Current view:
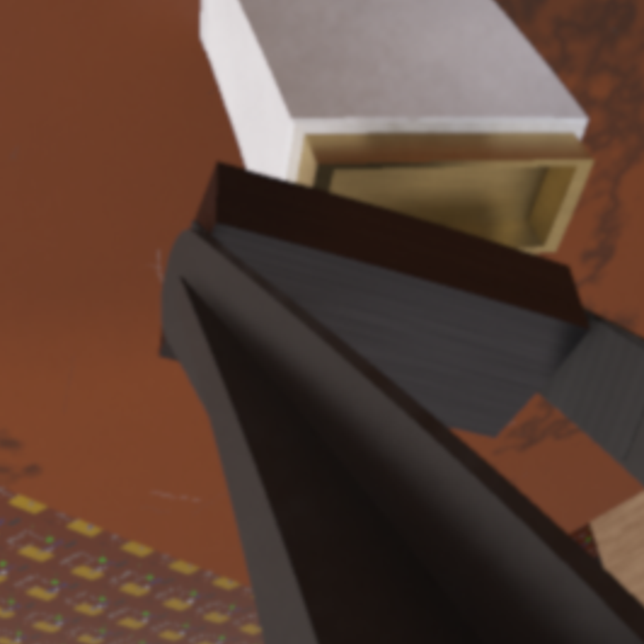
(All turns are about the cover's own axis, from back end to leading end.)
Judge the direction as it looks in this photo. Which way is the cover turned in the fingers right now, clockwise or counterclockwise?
Counterclockwise
